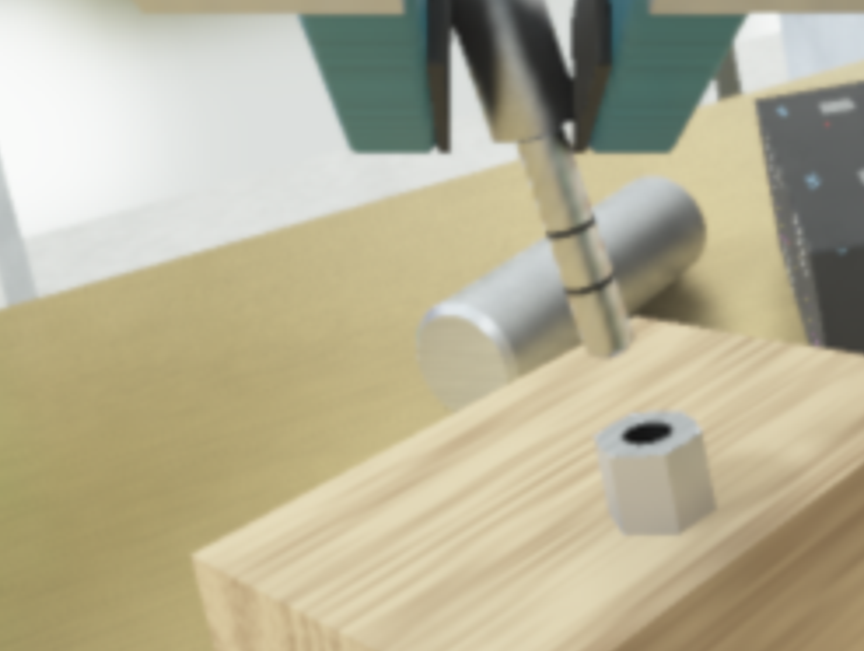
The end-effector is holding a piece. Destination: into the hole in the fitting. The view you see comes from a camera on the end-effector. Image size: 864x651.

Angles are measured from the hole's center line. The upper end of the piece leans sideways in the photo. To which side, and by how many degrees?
Left, 7°

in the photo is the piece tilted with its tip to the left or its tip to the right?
right

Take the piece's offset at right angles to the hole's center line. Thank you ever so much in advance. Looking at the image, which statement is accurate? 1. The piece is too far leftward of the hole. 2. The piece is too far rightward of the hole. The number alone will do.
1

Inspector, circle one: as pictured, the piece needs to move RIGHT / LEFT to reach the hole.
Right

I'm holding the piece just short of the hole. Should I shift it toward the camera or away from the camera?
I should shift it toward the camera.

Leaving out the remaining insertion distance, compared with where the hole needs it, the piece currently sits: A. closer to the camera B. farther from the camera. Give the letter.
B

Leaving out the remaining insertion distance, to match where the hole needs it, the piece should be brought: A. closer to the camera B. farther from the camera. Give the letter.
A
